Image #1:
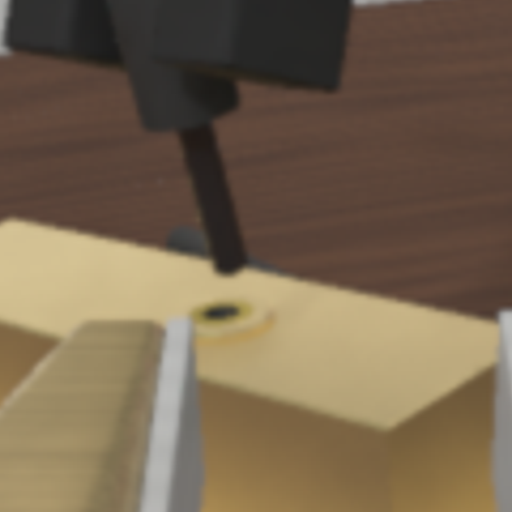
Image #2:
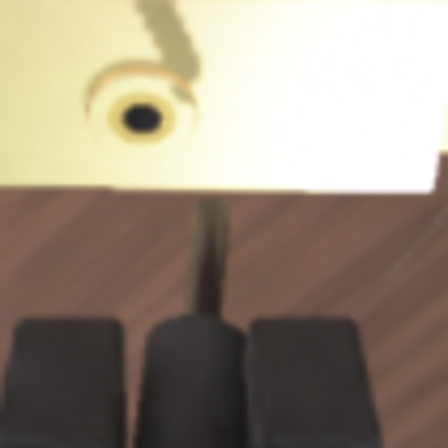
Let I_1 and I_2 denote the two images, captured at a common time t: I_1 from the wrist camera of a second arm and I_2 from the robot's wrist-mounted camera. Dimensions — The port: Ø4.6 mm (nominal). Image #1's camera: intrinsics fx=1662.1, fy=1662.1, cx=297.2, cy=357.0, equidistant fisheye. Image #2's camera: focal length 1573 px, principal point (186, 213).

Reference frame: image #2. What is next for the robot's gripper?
Swing the held banana plug's back end 5 degrees right and 6 degrees towards the camera, pivoting on its tip. Shift the held banana plug 8 mm left and 5 mm towards the camera. Then guide it straight in.
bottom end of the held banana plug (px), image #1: (232, 272)
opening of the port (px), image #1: (221, 312)
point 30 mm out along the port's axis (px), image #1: (190, 55)
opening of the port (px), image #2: (142, 118)
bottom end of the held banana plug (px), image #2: (212, 205)
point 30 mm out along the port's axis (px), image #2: (136, 333)
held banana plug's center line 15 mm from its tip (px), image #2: (201, 321)
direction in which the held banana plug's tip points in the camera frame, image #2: [0.09, -0.77, 0.63]
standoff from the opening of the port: 8 mm
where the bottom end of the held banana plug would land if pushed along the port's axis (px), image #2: (211, 154)
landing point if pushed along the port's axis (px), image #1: (240, 340)

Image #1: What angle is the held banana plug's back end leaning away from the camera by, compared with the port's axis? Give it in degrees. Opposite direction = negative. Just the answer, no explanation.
0
